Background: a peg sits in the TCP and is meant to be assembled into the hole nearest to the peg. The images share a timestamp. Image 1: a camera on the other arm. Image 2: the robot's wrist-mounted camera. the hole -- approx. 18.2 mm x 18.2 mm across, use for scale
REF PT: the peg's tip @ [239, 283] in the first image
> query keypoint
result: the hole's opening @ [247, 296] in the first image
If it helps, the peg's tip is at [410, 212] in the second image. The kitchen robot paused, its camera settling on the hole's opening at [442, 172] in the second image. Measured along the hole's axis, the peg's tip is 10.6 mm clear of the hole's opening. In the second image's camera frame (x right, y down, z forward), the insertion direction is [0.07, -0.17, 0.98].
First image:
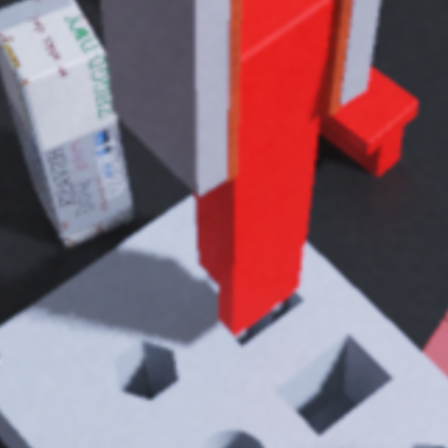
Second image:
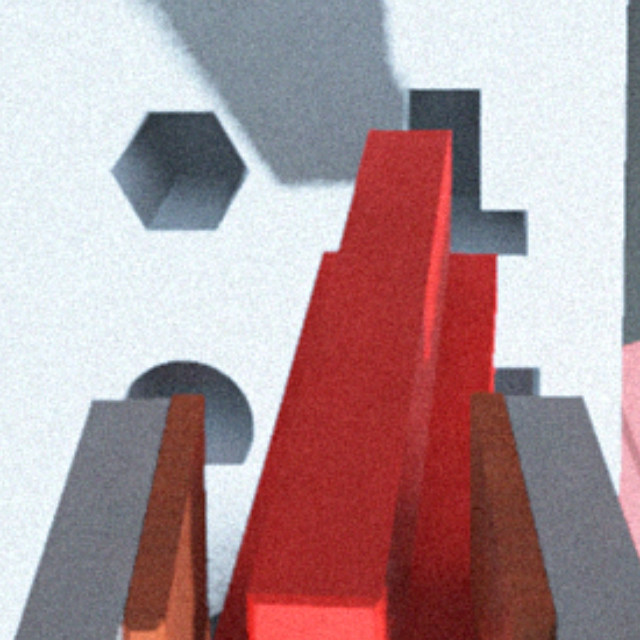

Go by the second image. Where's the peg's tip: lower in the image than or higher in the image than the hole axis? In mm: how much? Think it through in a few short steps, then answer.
Leading end at [410, 212], hole at [442, 172]
Gap along the axis ≈ 10.6 mm
Pushed straight in, it lands at [412, 188]
Its miss has a component of 16.3 px down in the image
Scale that way ≈ 9.16 px/mm
Offset = 16.3 / 9.16 = 1.8 mm
Answer: Lower, 1.8 mm
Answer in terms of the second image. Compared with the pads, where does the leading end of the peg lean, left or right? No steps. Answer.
Right
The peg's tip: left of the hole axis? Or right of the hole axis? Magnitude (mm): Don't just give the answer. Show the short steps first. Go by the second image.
Leading end at [410, 212], hole at [442, 172]
Gap along the axis ≈ 10.6 mm
Pushed straight in, it lands at [412, 188]
Its miss has a component of 29.5 px left
Scale that way ≈ 9.41 px/mm
Offset = 29.5 / 9.41 = 3.1 mm
Answer: Left, 3.1 mm
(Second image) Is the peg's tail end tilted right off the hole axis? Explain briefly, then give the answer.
Leading end at [410, 212]
50 mm back along its center line: [371, 428]
If it were straight, that would be at [394, 366]
The difference has a component of 22.8 px left
At about 12.65 px/mm, that's 22.8 / 12.65 = 1.8 mm
Its tail end leans asin(1.8 / 50) = 2° that way, so its leading end points right
Answer: No
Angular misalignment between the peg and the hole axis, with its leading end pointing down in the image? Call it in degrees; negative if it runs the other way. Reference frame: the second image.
-6
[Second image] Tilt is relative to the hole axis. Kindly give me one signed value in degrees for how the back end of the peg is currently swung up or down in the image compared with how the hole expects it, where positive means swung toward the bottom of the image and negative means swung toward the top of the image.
+6°
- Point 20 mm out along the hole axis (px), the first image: [244, 244]
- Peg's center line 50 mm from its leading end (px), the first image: [241, 151]
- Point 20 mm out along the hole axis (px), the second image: [440, 219]
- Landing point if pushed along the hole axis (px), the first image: [241, 309]
